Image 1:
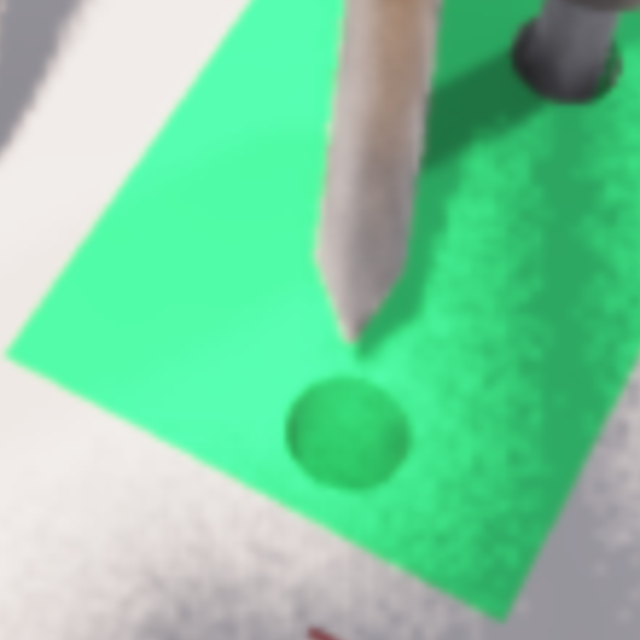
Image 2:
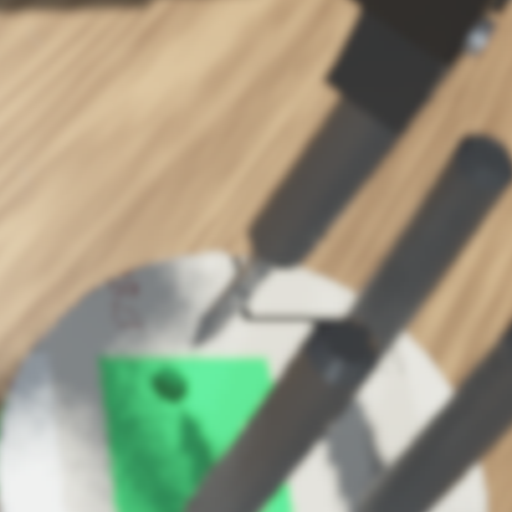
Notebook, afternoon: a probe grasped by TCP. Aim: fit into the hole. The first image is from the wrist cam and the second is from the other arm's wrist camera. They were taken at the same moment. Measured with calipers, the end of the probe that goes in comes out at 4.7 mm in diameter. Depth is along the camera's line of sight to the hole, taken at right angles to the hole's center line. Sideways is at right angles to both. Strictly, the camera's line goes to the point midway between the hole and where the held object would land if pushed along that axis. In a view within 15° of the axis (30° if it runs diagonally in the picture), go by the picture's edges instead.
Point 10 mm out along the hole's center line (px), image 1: [373, 335]
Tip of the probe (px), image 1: [350, 337]
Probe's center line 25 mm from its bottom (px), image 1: [389, 27]

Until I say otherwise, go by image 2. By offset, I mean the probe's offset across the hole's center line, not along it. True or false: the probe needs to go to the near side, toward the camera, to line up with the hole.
True

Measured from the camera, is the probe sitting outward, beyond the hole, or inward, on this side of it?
Outward
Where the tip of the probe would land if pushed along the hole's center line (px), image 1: [323, 441]
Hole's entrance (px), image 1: [347, 432]

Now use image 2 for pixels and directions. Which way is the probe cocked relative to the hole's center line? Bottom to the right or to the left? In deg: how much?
Left, 5°

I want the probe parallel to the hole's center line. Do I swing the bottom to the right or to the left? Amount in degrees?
Right, 5°
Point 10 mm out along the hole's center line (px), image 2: [187, 356]
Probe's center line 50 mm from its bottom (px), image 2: [323, 181]
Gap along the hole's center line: 10.6 mm
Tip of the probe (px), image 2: [193, 348]
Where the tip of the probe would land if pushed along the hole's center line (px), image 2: [174, 379]
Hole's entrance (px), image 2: [170, 385]

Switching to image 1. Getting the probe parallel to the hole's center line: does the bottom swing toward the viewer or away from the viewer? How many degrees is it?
Away, 3°

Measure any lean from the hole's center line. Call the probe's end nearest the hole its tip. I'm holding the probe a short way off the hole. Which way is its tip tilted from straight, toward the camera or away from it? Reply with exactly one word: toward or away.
toward
